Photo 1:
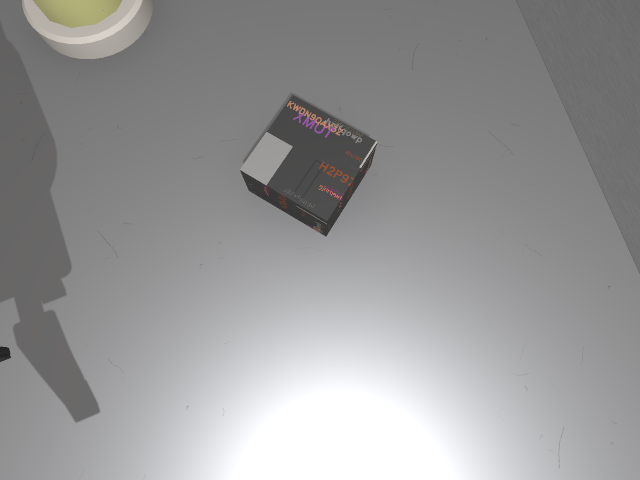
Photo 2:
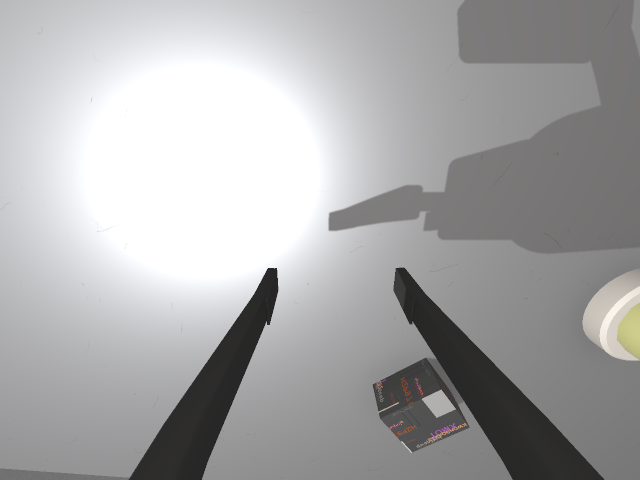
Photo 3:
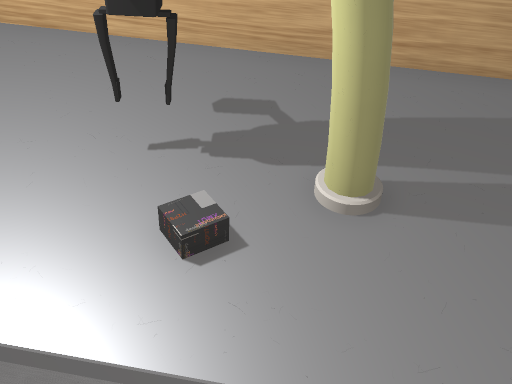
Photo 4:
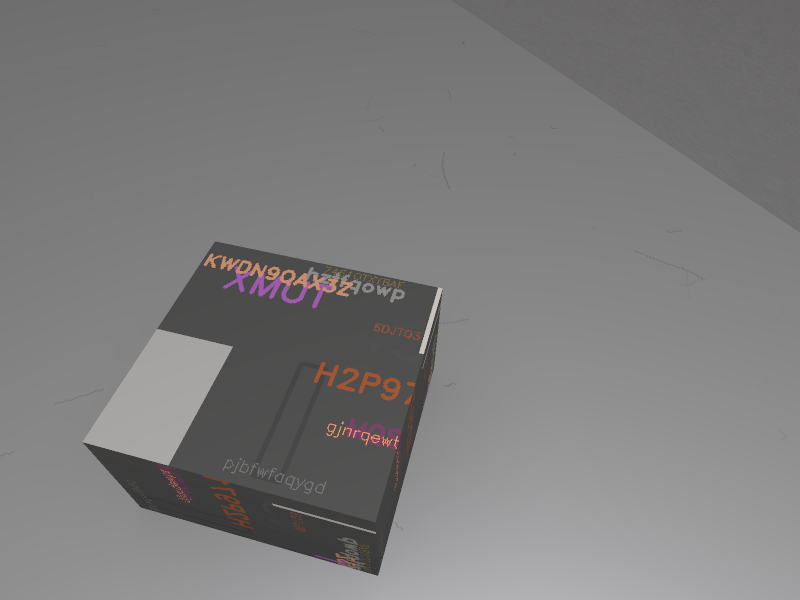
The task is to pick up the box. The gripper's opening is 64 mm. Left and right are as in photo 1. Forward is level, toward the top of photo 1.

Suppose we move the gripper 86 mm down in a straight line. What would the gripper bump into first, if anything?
The table
